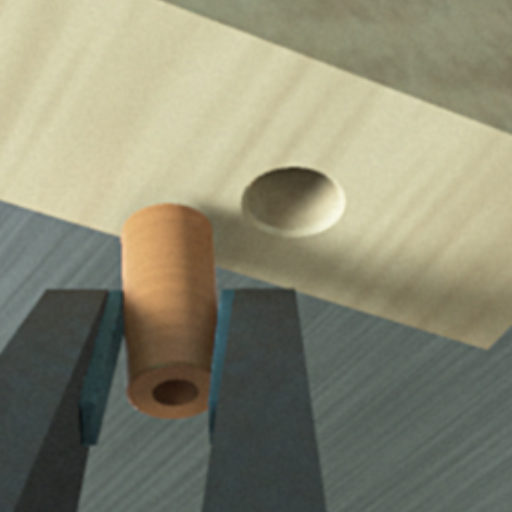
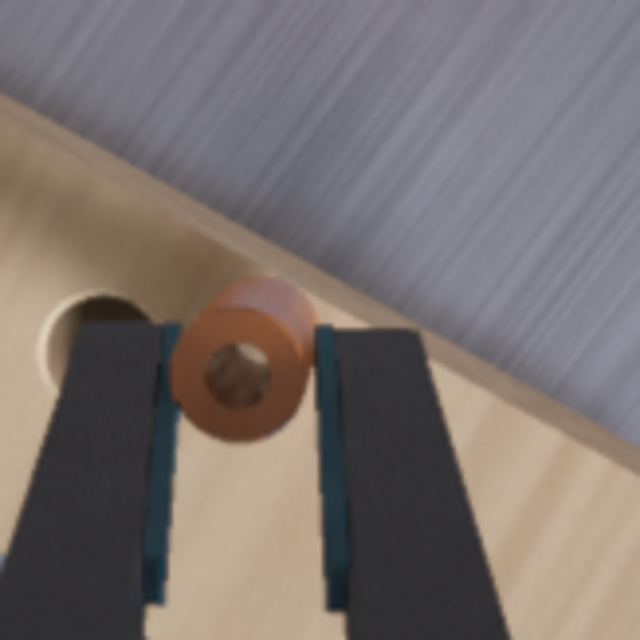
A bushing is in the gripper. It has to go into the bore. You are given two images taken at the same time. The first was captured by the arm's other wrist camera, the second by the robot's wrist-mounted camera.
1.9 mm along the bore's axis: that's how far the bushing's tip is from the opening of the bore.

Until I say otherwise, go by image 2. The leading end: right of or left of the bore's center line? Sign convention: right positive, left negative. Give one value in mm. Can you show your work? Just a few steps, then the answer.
Leading end at x=261, y=333, bore at x=102, y=355
Gap along the axis ≈ 1.9 mm
Pushed straight in, it lands at x=262, y=330
Its miss has a component of 159.7 px right
Scale that way ≈ 11.45 px/mm
Offset = 159.7 / 11.45 = 13.9 mm
So: 13.9
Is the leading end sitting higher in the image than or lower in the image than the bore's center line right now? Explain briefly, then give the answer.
Leading end at x=261, y=333, bore at x=102, y=355
Gap along the axis ≈ 1.9 mm
Pushed straight in, it lands at x=262, y=330
Its miss has a component of 27.1 px up in the image
Scale that way ≈ 11.5 px/mm
Offset = 27.1 / 11.5 = 2.4 mm
So: higher
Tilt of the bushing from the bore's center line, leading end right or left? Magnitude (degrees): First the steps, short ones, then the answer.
Leading end at x=261, y=333
20 mm back along its center line: x=239, y=372
If it were straight, that would be at x=256, y=373
The difference has a component of 16.6 px left
At about 13.83 px/mm, that's 16.6 / 13.83 = 1.2 mm
Its rear end leans asin(1.2 / 20) = 3° that way, so its leading end points right
So: 3° right
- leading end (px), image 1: x=167, y=233
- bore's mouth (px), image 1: x=293, y=202
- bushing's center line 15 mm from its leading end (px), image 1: x=172, y=341
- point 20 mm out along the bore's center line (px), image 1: x=298, y=346
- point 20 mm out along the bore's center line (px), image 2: x=69, y=397
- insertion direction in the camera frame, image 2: [0.10, -0.03, 0.99]
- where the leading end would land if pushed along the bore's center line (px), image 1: x=167, y=220
